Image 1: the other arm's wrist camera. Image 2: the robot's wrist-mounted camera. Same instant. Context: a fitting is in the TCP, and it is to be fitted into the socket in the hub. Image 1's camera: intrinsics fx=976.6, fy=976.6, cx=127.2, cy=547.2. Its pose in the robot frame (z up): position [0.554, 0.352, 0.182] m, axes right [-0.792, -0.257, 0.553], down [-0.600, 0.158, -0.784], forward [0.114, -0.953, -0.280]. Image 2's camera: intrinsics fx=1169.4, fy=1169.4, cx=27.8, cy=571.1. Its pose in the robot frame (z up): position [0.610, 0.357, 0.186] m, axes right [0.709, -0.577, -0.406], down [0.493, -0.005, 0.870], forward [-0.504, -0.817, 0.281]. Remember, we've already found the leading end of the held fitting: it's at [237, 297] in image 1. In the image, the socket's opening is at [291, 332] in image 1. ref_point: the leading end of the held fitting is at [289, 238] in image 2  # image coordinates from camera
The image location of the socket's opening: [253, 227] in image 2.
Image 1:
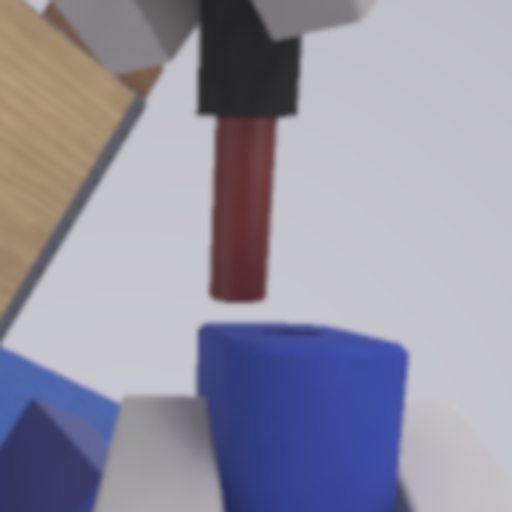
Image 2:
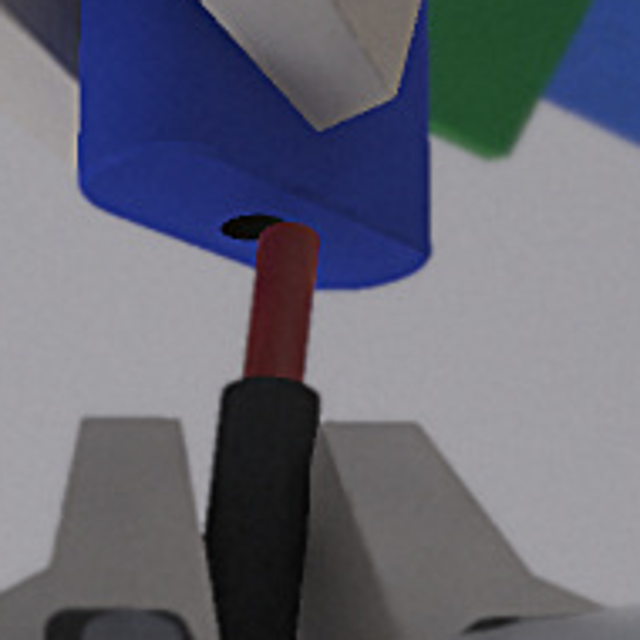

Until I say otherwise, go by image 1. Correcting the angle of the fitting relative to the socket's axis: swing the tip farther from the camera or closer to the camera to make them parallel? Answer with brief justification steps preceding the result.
If it were straight, the fitting would be seen about 89° from end-on
It's seen about 78° from end-on
Its back end leans 89 - 78 = 11° closer to the camera, so its tip points farther from the camera
Answer: closer
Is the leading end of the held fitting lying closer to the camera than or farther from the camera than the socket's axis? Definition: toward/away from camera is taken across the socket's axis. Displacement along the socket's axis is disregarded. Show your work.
Image 1: tip at [237, 297], socket at [291, 332]
Image 2: tip at [289, 238], socket at [253, 227]
Let g be the gap along the axis, d the offset away from image 1's camera, and s the offset to the right in image 1
s ≈ -4.3 mm
In image 1 it looks 2.5 mm out along the axis: 1.0 g + 0.05 d = 2.5
In image 2 it looks 2.6 mm across the axis (right is positive): 0.53 d - 0.85 s = 2.6
Solving: g = 2.6 mm, d = -2.0 mm
Answer: closer
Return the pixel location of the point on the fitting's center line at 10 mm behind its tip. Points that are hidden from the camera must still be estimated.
[244, 158]
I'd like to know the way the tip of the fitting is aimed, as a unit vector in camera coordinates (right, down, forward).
[0.00, 0.89, 0.45]
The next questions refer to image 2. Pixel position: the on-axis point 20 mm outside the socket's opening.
[253, 480]
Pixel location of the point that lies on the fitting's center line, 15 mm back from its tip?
[267, 425]
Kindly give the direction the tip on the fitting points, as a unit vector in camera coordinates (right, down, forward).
[0.16, -0.96, 0.25]
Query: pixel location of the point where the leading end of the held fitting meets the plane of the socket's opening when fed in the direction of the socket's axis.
[289, 204]
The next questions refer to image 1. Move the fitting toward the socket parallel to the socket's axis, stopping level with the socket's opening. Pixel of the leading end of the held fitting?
[235, 332]
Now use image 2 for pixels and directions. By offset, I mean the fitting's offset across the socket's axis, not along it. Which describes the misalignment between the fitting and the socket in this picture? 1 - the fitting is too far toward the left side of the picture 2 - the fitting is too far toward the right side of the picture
2
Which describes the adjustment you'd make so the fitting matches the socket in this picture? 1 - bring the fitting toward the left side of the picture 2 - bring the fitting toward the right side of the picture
1
